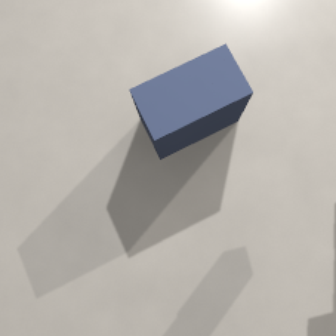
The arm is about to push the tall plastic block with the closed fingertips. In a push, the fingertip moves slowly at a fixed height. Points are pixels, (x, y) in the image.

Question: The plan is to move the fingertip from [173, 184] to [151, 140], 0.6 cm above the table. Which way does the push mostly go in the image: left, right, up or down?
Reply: up

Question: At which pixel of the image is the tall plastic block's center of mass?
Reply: [189, 107]

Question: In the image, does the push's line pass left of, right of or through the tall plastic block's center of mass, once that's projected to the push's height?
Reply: Left of it

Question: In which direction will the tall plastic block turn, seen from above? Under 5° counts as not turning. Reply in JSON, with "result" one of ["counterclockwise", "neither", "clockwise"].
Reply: {"result": "clockwise"}
